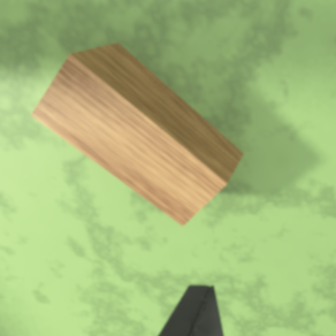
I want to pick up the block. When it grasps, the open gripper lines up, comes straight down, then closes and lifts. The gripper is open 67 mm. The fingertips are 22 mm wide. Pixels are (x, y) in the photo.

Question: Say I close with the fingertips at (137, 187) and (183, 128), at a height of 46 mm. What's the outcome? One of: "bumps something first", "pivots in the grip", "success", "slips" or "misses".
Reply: success
